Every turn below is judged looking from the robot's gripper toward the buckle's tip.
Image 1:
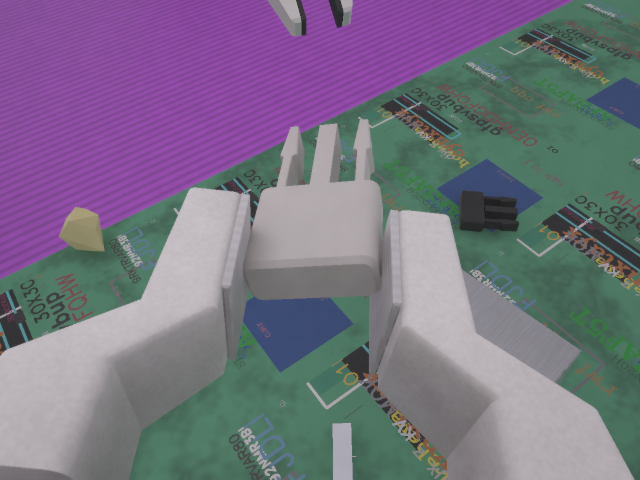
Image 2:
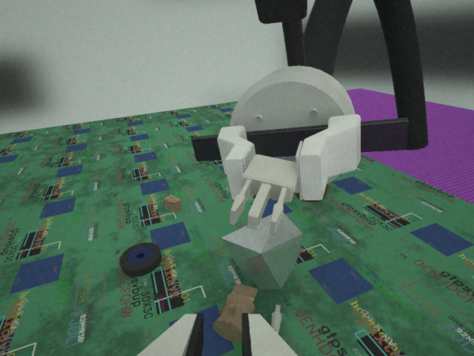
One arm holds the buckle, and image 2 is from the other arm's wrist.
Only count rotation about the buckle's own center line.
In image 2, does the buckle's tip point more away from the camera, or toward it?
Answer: Toward
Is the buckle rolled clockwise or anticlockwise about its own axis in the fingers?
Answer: Anticlockwise
